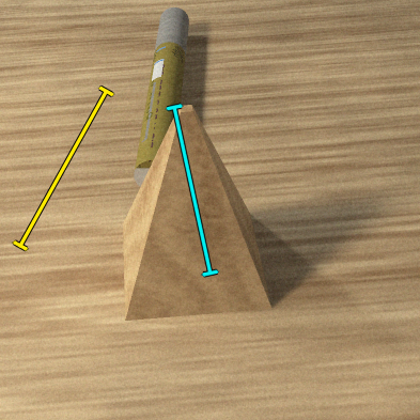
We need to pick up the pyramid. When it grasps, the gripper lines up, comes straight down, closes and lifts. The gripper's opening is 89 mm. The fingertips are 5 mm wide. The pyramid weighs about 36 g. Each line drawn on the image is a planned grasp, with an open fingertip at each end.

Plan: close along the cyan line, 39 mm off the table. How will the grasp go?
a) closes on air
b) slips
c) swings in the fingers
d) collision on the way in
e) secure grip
e
